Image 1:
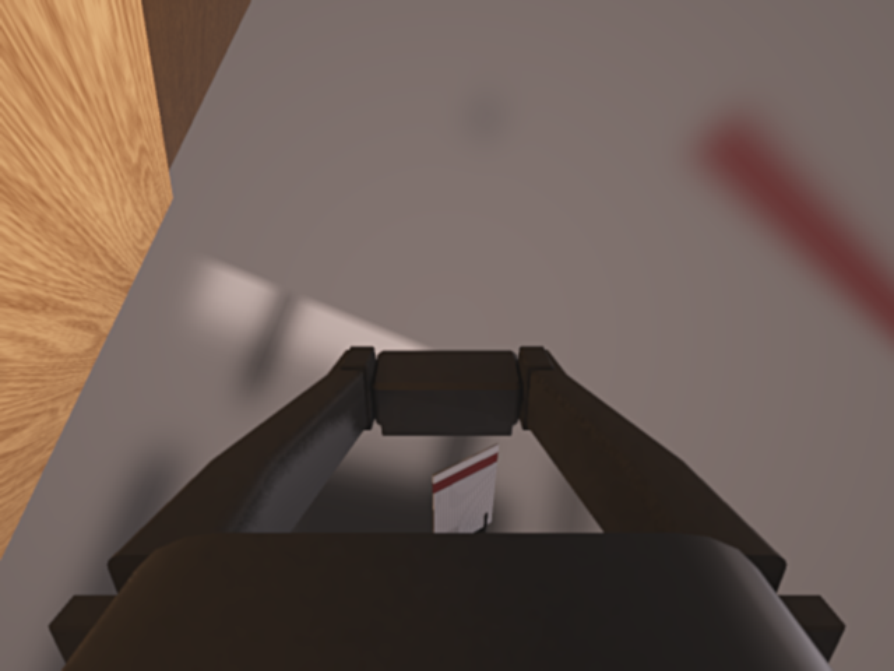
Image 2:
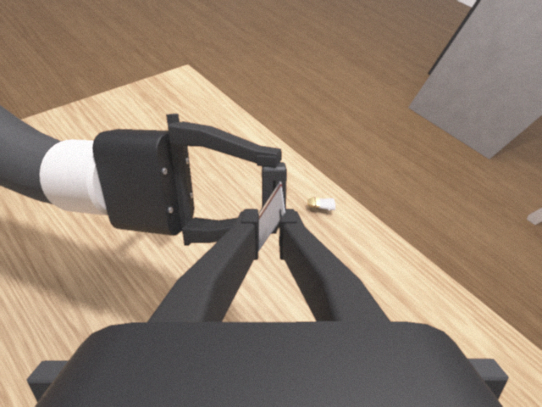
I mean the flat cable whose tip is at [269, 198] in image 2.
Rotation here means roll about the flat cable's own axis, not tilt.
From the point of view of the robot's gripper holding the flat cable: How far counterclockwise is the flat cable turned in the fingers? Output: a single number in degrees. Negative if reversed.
-31
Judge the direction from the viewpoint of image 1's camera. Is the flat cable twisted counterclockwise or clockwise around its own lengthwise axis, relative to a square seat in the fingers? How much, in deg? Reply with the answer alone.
counterclockwise, 31 deg
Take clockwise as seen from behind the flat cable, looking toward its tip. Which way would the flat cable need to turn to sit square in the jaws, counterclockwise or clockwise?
counterclockwise
